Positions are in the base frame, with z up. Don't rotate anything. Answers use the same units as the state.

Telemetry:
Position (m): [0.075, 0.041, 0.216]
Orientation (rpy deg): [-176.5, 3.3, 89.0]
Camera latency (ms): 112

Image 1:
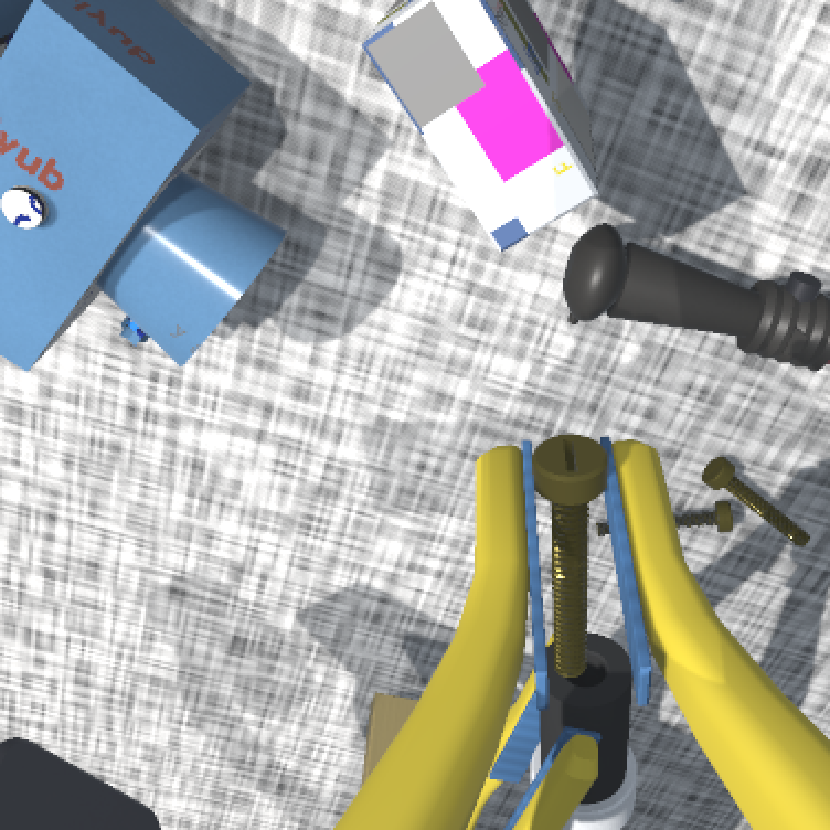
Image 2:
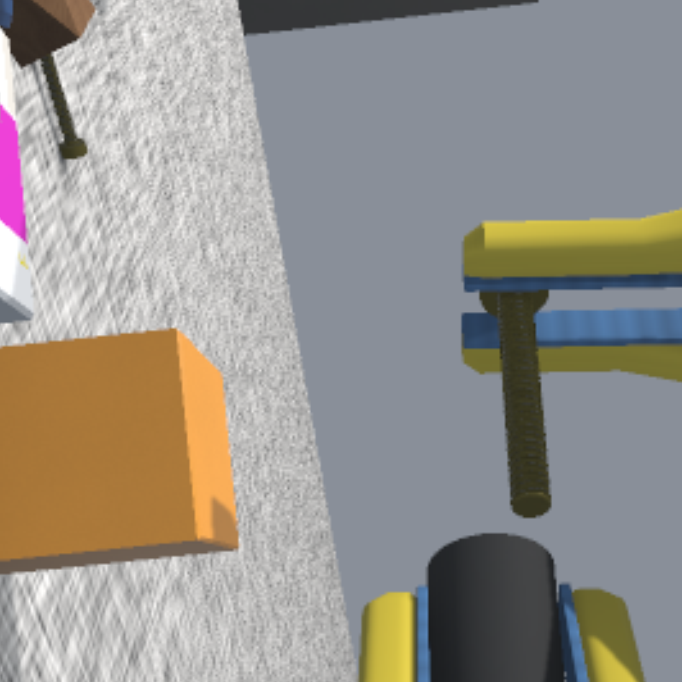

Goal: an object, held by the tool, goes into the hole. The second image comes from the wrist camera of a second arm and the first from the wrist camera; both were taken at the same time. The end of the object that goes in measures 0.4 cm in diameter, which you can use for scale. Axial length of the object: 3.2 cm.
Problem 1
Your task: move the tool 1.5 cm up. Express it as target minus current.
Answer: [0.000, 0.000, 0.015]
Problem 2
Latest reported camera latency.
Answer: 112 ms
